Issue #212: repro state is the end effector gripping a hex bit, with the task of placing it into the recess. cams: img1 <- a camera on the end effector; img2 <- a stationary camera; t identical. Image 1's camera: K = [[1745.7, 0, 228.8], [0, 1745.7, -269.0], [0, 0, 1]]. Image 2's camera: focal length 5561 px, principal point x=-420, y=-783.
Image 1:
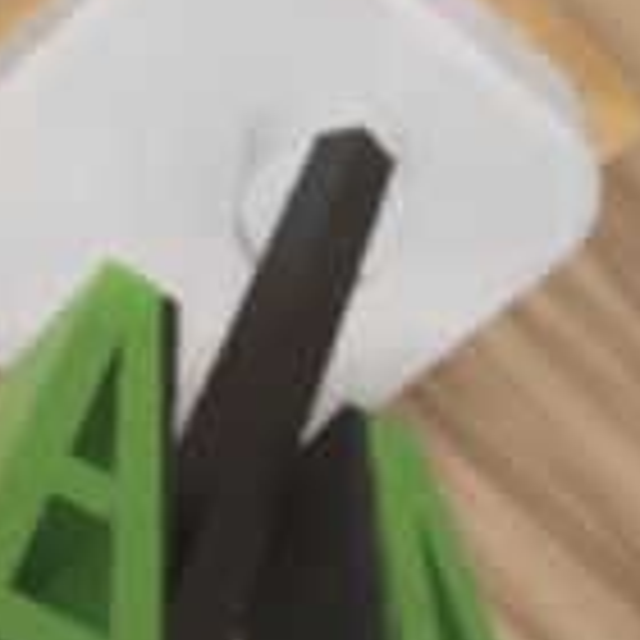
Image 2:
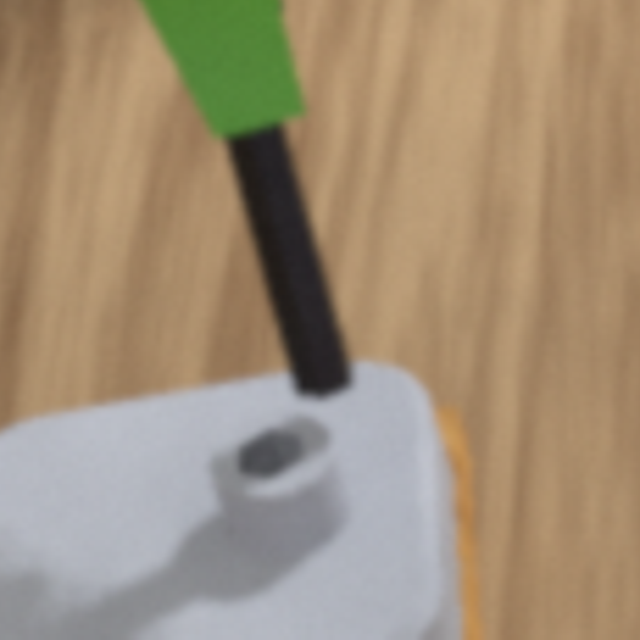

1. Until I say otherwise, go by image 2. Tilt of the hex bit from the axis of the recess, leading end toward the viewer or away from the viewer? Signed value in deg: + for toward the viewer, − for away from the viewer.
+15

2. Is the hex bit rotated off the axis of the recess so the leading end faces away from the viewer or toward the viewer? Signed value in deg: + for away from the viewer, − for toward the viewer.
-15

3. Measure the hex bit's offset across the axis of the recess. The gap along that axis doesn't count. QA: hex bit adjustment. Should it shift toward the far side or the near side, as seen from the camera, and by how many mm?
Near side, 2.6 mm

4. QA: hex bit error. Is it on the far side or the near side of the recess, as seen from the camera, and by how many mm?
Far side, 2.6 mm

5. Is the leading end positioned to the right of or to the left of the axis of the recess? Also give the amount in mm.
right, 7.8 mm

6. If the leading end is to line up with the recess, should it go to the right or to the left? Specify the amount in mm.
left, 7.8 mm
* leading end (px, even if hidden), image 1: x=351, y=165
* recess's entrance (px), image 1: x=325, y=218
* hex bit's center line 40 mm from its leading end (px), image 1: x=223, y=491
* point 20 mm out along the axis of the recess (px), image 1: x=326, y=403
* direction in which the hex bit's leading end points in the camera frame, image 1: [0.24, -0.19, 0.95]
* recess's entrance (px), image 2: x=270, y=453
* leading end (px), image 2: x=325, y=386
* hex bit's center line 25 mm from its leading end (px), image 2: x=266, y=172
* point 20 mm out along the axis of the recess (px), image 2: x=221, y=311
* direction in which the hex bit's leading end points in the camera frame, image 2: [0.28, 0.94, 0.22]
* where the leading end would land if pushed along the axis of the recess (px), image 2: x=335, y=415
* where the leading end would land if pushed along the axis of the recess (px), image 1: x=351, y=132

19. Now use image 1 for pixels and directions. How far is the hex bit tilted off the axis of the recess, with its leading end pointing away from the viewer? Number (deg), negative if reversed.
+11
